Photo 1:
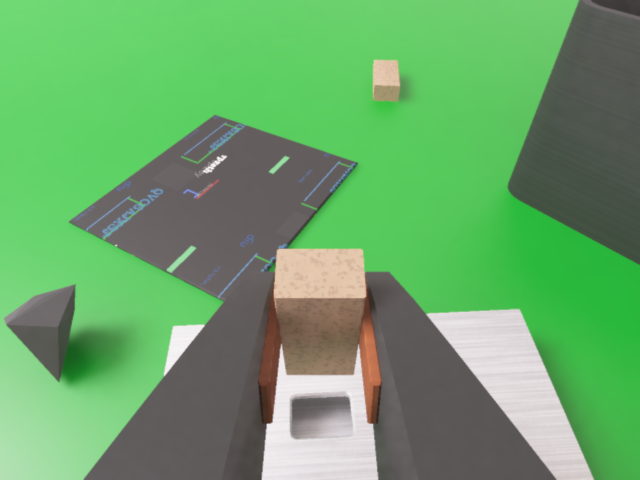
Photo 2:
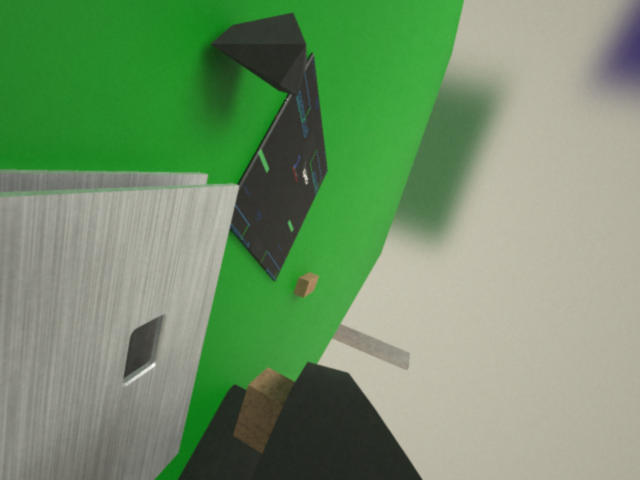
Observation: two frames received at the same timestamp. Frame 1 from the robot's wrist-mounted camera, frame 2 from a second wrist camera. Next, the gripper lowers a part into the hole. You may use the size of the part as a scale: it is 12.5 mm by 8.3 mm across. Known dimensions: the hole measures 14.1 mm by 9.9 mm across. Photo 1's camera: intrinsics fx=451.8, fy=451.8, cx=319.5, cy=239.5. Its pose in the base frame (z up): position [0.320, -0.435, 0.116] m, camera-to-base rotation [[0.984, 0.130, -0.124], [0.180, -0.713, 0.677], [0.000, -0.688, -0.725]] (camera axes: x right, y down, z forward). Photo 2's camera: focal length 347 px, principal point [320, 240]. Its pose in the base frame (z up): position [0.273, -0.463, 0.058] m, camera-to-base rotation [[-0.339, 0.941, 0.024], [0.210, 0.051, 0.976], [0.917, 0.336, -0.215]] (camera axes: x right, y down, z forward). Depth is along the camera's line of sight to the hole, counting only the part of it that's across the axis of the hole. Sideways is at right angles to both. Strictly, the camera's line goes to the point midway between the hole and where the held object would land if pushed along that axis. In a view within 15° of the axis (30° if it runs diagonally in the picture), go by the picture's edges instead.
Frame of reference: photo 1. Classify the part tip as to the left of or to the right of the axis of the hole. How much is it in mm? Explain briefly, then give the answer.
Leading end at [320, 354], hole at [321, 414]
Gap along the axis ≈ 27.9 mm
Pushed straight in, it lands at [320, 414]
Its miss has a component of 1.9 px to the left
Scale that way ≈ 4.29 px/mm
Offset = 1.9 / 4.29 = 0.4 mm
So: 0.4 mm left

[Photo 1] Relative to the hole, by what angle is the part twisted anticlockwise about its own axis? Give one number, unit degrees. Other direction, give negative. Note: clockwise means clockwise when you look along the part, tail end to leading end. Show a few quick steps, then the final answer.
Across its leading end, its midline runs from [286, 354] to [353, 354]
Matched to the hole, that would run from [286, 356] to [353, 352]
So it's rolled about 3° clockwise
So: -3

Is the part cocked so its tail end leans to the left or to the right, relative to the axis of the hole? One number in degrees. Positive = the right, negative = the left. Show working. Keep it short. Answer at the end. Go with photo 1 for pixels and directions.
Leading end at [320, 354]
20 mm back along its center line: [319, 298]
If it were straight, that would be at [320, 289]
The difference has a component of 0.1 px to the left
At about 6.46 px/mm, that's 0.1 / 6.46 = 0.0 mm
Its tail end leans asin(0.0 / 20) = 0° that way
So: 0

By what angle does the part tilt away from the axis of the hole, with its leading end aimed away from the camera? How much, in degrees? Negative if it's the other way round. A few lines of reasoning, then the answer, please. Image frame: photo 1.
If it were straight, the part would be seen about 29° from end-on
It's seen about 24° from end-on
Its tail end leans 29 - 24 = 5° nearer to the camera, so its leading end points further from the camera
So: 5
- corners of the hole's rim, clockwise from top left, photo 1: [291, 395], [349, 392], [354, 434], [291, 438]
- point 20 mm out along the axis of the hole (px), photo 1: [322, 374]
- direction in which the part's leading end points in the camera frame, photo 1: [0.00, 0.62, 0.78]
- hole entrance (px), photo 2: [145, 349]
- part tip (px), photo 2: [251, 400]
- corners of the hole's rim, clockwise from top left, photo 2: [132, 332], [165, 314], [156, 363], [123, 386]
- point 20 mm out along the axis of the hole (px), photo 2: [219, 386]
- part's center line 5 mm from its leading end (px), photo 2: [271, 411]
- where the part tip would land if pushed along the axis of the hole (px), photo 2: [145, 347]

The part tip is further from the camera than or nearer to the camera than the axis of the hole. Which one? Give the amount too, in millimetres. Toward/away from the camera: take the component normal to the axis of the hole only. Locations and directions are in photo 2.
0.3 mm nearer
